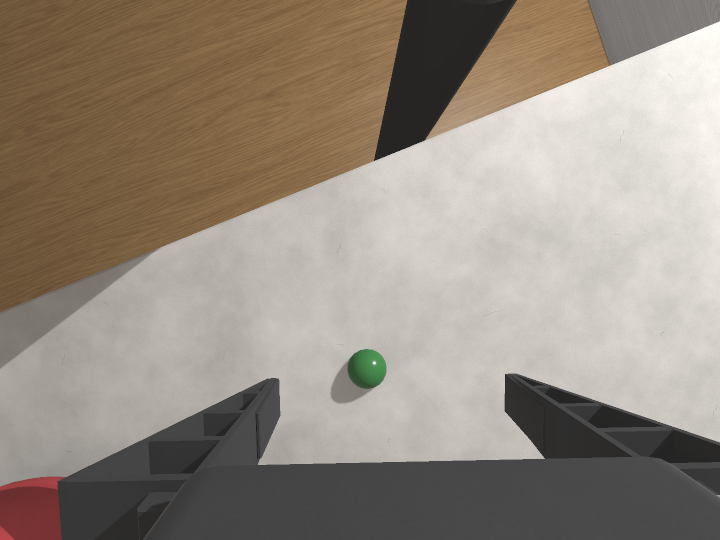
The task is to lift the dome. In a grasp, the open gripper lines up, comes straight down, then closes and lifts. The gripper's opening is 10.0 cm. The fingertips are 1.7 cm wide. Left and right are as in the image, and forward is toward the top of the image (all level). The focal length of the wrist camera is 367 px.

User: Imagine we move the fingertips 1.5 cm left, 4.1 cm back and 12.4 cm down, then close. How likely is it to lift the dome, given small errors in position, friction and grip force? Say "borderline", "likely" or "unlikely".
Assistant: unlikely

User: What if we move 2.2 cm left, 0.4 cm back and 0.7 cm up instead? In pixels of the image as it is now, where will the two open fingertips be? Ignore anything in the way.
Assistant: [225, 413] and [460, 408]

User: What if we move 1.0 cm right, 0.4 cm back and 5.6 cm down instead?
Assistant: [316, 365] and [483, 362]

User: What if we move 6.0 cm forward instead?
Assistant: [277, 262] and [508, 258]

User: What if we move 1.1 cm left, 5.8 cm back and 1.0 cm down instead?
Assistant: [264, 505] and [470, 500]

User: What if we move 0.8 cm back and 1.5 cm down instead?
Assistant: [286, 401] and [491, 397]

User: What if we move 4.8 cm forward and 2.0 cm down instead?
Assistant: [286, 285] and [490, 281]

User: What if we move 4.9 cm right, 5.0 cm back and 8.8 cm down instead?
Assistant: [377, 413] and [521, 410]
